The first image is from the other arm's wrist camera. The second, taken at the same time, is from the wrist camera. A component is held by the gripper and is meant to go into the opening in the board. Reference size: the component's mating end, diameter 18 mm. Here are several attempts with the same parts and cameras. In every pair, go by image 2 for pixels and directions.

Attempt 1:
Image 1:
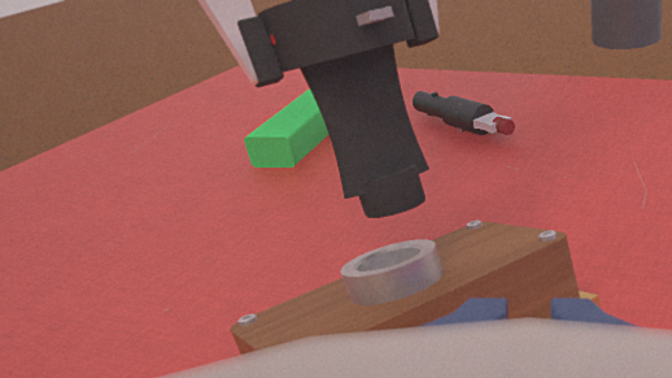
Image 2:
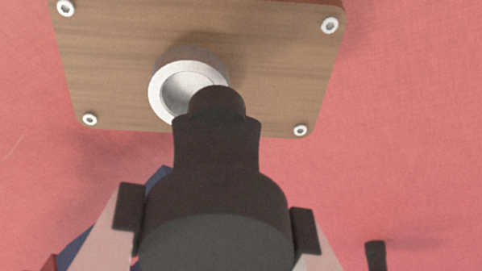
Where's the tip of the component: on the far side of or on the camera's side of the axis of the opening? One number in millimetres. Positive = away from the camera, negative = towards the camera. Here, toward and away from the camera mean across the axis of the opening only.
-5
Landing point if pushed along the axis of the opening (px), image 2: (216, 86)
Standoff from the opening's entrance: 11 mm

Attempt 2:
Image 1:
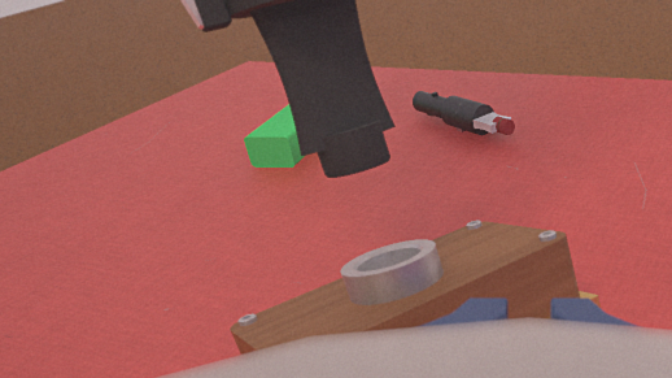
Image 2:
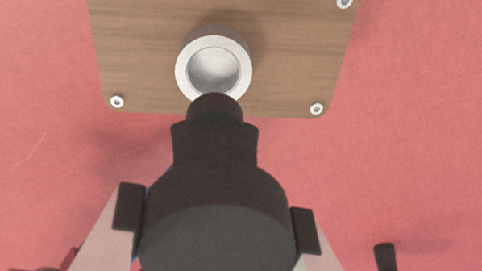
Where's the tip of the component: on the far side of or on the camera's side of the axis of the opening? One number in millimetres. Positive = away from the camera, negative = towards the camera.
0
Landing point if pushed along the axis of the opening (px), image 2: (213, 73)
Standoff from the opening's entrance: 25 mm

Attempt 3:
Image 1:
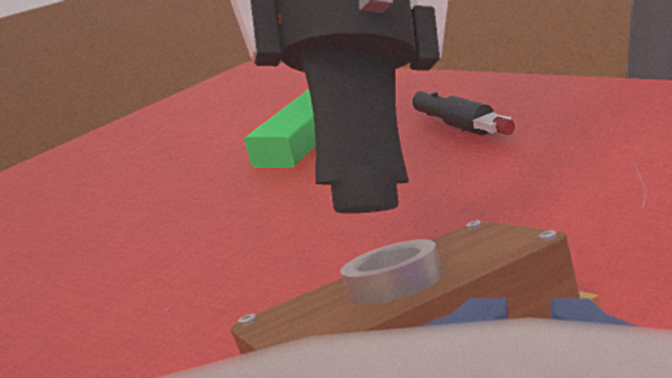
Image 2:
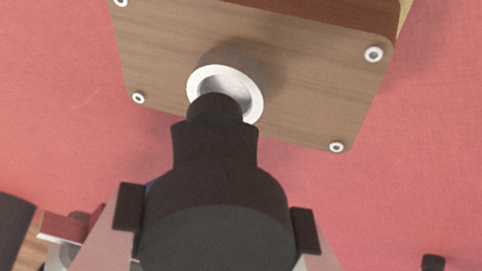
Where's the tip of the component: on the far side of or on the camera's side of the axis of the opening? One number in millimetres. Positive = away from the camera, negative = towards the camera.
-5
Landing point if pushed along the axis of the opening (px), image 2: (226, 87)
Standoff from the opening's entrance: 13 mm
